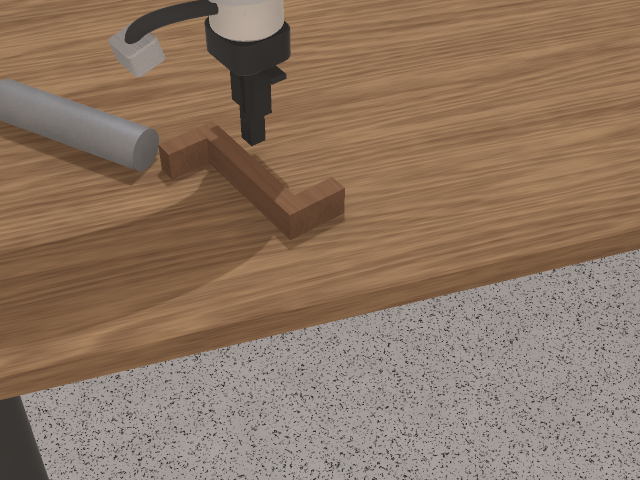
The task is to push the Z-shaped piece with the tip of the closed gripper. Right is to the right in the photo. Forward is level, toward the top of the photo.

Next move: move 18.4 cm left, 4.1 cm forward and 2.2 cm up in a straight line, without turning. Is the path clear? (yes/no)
no
